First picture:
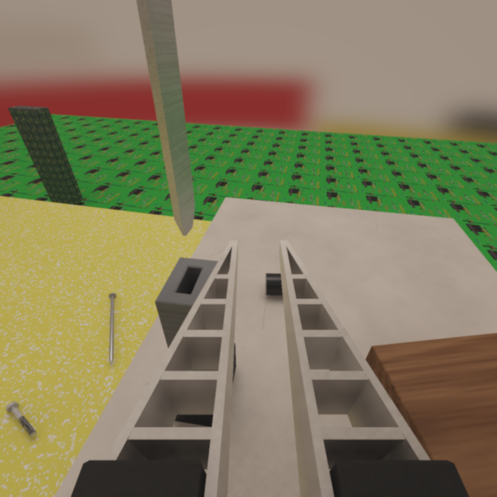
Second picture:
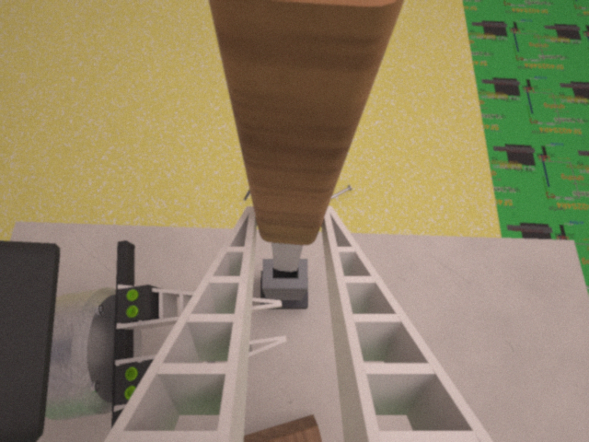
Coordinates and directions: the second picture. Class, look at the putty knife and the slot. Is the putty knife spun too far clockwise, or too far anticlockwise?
clockwise
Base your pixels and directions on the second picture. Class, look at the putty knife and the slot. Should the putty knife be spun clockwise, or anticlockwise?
anticlockwise
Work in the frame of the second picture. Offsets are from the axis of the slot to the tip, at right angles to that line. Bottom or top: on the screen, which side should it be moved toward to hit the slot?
top
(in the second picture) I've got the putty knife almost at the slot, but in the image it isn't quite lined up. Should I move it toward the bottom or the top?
top
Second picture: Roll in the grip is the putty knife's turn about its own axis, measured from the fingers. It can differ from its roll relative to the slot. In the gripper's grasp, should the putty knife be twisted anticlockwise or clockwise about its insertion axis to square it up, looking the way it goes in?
Anticlockwise
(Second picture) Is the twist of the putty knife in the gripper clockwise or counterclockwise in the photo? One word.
clockwise
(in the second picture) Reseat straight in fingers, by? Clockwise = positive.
-5.1°
